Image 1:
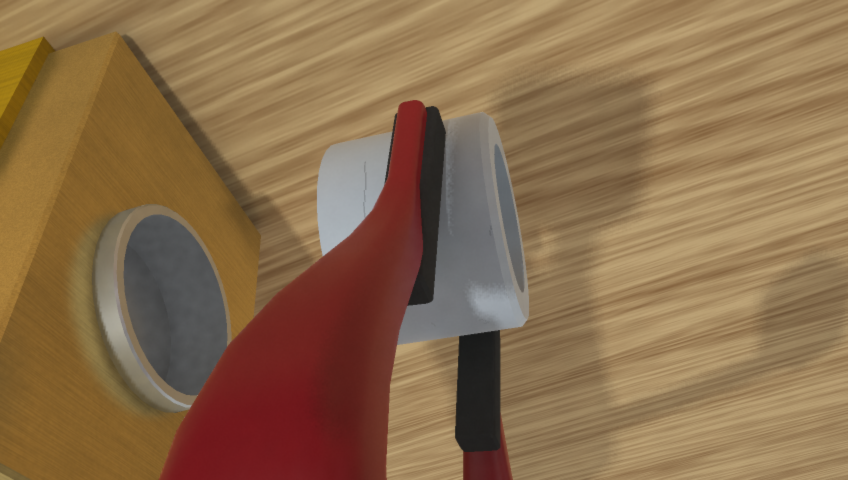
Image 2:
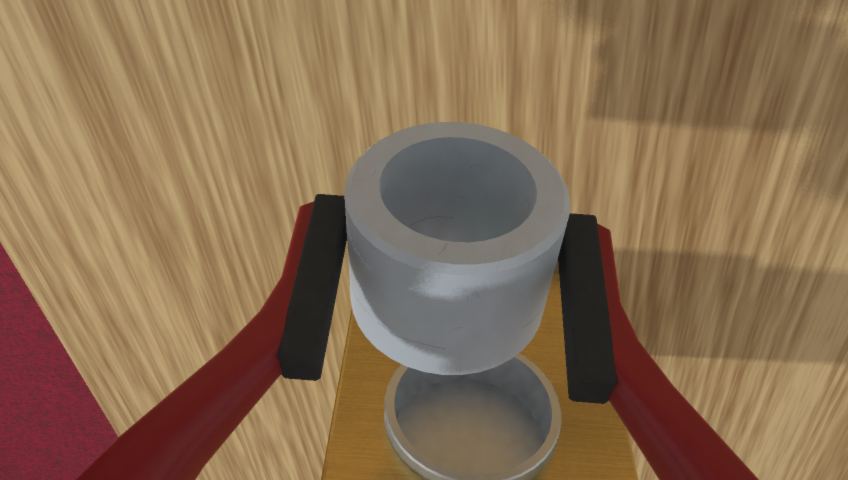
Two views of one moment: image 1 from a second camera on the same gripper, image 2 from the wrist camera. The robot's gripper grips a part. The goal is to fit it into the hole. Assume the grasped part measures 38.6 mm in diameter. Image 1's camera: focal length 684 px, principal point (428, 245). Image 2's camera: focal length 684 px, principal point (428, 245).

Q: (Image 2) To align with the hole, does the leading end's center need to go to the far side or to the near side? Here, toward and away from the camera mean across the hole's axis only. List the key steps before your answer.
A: Image 2: leading end at (447, 293), hole at (473, 403)
Image 1: leading end at (358, 245), hole at (181, 303)
Let g be the gap along the axis, d the offset away from image 2's camera, and s the offset to the right in image 2
s ≈ -8.6 mm
In image 2 it looks 20.5 mm out along the axis: 0.61 g + 0.79 d + 0.03 s = 20.5
In image 1 it looks 32.7 mm out along the axis: 0.88 g + 0.35 d + 0.31 s = 32.7
Solving: g = 42.9 mm, d = -6.9 mm
Final answer: far side
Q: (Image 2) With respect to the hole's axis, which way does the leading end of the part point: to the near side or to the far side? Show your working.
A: Leading end at (447, 293)
20 mm back along its center line: (454, 221)
If it were straight, that would be at (454, 213)
The difference has a component of 7.5 px to the near side
At about 3.37 px/mm, that's 7.5 / 3.37 = 2.2 mm
Its rear end leans asin(2.2 / 20) = 6° that way, so its leading end points to the far side
Final answer: far side
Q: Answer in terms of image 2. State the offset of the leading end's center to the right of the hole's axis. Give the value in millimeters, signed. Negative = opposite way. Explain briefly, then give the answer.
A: Leading end at (447, 293), hole at (473, 403)
Gap along the axis ≈ 42.9 mm
Pushed straight in, it lands at (435, 421)
Its miss has a component of 35.4 px left
Scale that way ≈ 4.1 px/mm
Offset = 35.4 / 4.1 = 8.6 mm
Final answer: -8.6
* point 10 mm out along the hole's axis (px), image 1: (224, 291)
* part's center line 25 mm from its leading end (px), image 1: (490, 221)
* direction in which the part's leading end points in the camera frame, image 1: [-0.96, 0.17, 0.21]
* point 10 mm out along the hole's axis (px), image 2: (477, 377)
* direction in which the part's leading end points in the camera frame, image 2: [-0.04, 0.69, 0.72]
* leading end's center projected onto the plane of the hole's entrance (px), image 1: (152, 301)
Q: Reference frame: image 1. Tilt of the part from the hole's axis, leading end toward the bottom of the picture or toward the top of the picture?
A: up
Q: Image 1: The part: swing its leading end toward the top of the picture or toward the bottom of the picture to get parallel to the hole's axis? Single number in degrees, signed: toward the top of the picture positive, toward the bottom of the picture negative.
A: -5
